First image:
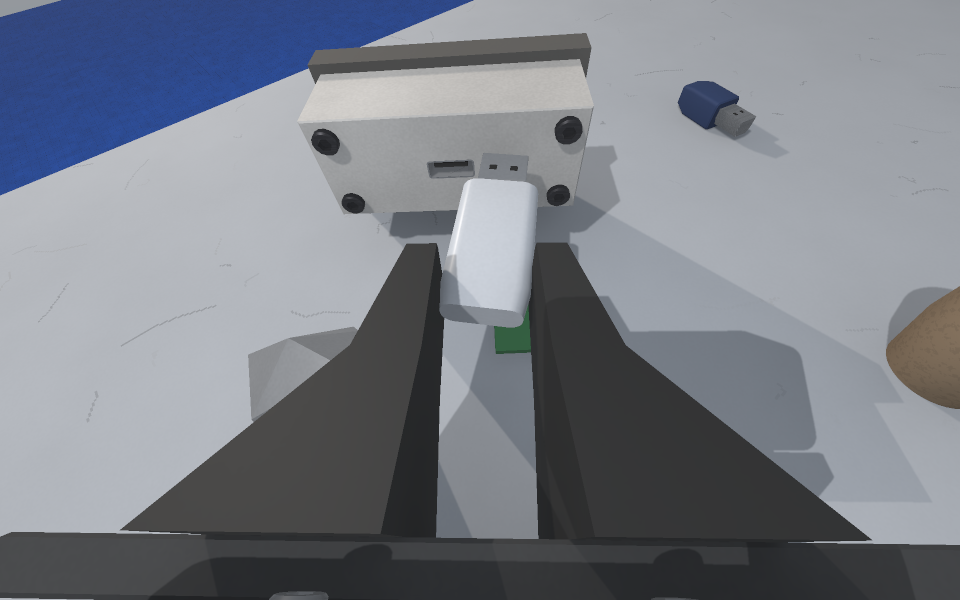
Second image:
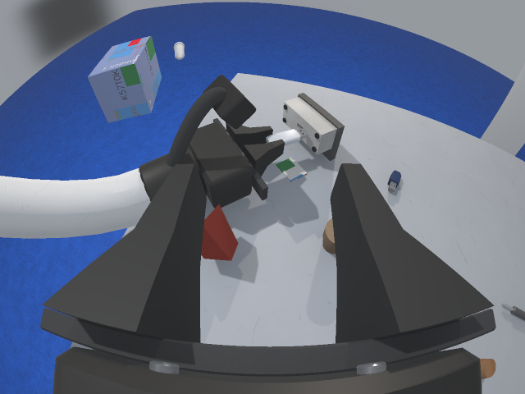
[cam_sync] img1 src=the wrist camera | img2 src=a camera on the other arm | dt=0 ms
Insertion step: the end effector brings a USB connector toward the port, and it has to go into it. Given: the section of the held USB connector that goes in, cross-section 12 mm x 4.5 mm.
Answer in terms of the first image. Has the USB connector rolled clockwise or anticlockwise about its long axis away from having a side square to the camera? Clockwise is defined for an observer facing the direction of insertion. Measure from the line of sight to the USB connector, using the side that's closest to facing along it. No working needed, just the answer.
anticlockwise
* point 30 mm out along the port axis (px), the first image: x=444, y=249
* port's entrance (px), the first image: x=451, y=169
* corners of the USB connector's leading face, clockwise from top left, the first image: x=483, y=152, x=528, y=155, x=527, y=169, x=483, y=166

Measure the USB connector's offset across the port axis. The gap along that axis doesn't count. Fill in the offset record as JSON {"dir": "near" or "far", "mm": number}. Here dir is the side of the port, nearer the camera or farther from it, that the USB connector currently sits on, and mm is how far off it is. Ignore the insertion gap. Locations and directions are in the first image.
{"dir": "near", "mm": 5.8}

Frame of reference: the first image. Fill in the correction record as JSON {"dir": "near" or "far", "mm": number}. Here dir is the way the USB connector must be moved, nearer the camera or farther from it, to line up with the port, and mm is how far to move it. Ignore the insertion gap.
{"dir": "far", "mm": 5.8}
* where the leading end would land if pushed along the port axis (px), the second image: x=308, y=131
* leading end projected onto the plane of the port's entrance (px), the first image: x=505, y=152

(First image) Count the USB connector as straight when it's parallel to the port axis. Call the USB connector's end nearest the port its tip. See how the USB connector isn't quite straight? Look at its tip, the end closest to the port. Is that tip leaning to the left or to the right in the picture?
Right

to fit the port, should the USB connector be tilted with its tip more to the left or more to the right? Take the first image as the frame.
left
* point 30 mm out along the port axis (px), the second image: x=279, y=135
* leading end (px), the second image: x=305, y=132
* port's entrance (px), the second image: x=300, y=127
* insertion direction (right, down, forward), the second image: [0.86, -0.42, 0.29]
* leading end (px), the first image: x=505, y=160
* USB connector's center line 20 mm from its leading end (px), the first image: x=497, y=214
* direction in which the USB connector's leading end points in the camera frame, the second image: [0.92, -0.32, 0.22]
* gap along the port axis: 3.6 mm

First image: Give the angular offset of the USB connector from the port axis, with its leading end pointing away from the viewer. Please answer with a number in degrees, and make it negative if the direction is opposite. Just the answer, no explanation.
-0.7

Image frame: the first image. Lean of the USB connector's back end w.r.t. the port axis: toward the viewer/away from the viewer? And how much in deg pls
away, 0.7°
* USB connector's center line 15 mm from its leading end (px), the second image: x=294, y=135

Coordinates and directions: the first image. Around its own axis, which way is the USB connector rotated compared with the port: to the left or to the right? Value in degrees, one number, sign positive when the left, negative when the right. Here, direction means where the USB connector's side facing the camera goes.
-2.3
